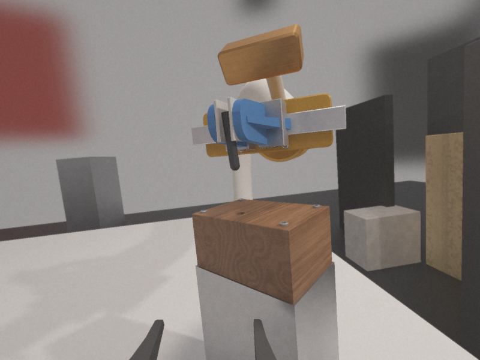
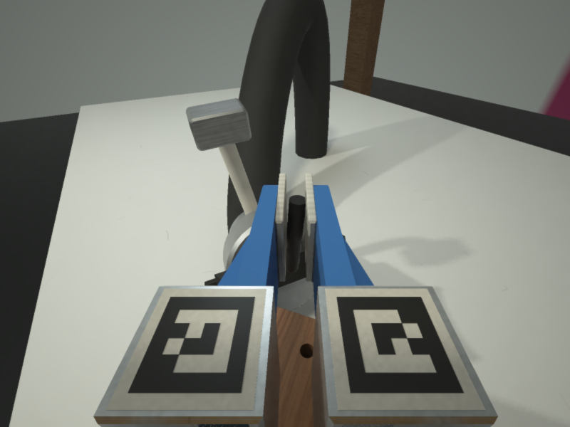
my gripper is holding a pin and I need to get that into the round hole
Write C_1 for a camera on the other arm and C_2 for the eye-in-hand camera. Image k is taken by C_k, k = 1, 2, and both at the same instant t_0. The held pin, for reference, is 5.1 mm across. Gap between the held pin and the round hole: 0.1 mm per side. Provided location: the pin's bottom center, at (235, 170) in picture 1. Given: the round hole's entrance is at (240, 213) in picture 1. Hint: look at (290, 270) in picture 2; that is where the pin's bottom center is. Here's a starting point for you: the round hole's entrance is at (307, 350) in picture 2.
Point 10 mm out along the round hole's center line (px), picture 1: (238, 196)
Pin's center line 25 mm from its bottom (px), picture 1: (227, 121)
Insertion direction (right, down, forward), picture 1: [0.09, 0.99, 0.11]
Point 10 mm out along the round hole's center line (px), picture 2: (307, 336)
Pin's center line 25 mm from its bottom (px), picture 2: (296, 213)
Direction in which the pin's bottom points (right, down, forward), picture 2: [-0.08, 0.80, 0.59]
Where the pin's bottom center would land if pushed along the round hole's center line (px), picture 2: (291, 314)
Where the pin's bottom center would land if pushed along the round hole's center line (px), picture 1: (240, 221)
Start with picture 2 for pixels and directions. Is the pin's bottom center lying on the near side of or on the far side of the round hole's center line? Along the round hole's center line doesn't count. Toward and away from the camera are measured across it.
Far side
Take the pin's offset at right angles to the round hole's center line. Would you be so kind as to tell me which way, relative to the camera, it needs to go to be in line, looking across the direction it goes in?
Toward the camera
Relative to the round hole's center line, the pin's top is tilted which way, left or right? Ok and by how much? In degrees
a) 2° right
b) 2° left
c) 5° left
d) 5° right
d
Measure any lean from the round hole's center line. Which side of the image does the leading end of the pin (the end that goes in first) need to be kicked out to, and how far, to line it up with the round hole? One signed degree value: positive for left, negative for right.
-5°
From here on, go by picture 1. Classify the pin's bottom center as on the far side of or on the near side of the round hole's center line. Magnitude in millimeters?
Near side, 16.1 mm
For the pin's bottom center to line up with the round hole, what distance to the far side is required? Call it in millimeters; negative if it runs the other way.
16.1
